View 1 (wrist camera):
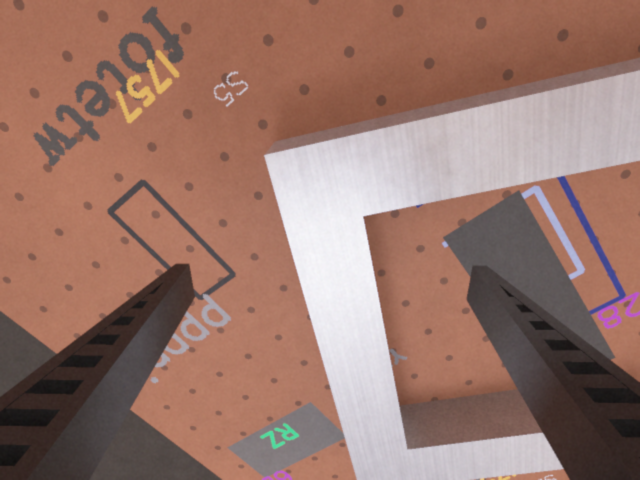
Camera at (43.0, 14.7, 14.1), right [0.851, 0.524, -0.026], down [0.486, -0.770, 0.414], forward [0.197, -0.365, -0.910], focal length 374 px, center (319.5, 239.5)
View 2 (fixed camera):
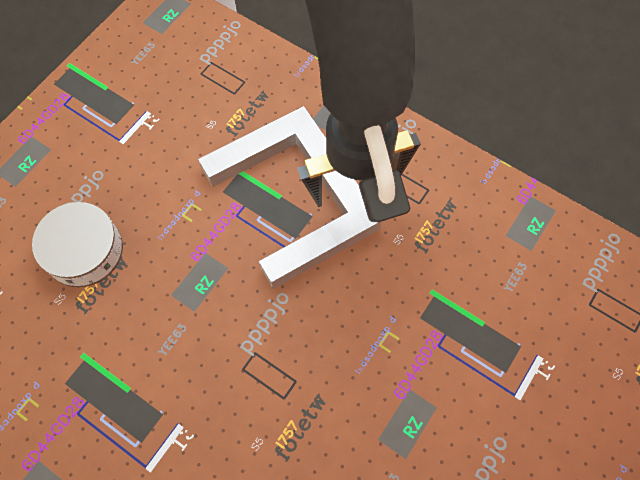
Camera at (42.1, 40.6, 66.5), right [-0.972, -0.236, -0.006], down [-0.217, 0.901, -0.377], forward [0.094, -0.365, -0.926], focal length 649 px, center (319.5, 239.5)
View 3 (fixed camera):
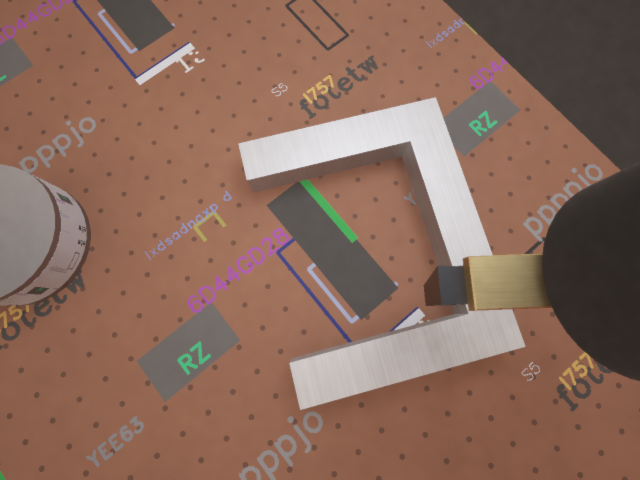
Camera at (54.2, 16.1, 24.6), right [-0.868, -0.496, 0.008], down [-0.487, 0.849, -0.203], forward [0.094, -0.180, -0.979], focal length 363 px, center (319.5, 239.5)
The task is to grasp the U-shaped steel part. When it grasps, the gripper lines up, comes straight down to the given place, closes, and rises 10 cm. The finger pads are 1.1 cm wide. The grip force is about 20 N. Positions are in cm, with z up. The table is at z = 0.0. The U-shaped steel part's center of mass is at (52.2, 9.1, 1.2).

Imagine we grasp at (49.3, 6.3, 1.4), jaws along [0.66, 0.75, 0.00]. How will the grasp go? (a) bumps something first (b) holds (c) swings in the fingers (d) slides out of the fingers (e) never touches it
d
